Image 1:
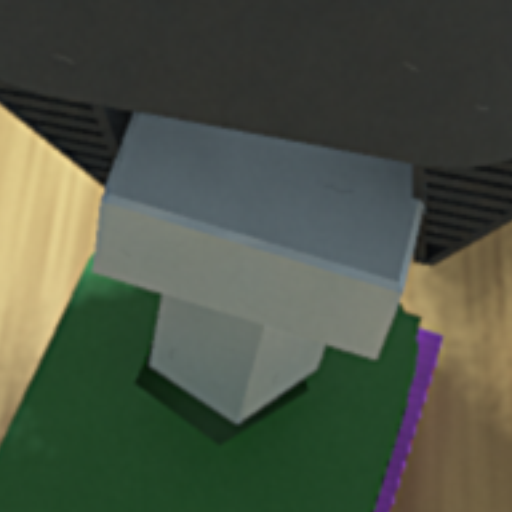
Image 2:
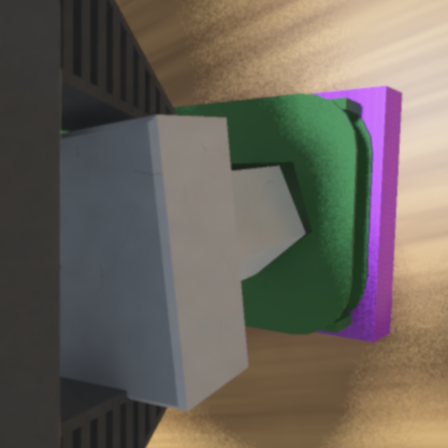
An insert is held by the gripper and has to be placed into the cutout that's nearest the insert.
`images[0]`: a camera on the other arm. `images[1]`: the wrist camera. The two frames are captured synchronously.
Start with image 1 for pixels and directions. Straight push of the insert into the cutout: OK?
No. Swing the insert's back end 5° left, pivoting on its tip. Roll it 4° clockwise, as seen from its back end. Move the insert 1.6 mm left and 0.6 mm toward the camera. Then guide it straight in.
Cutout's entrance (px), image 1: (222, 361)
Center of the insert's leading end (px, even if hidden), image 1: (231, 344)
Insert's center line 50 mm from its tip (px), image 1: (269, 198)
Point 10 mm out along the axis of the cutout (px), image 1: (223, 334)
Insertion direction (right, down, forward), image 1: [-0.02, 0.64, 0.77]
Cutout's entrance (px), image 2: (258, 210)
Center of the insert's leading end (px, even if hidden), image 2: (252, 216)
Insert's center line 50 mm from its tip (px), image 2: (141, 246)
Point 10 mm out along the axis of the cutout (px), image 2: (241, 211)
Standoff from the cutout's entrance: 5.4 mm
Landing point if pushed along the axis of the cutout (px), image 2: (261, 215)
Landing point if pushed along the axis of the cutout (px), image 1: (230, 359)
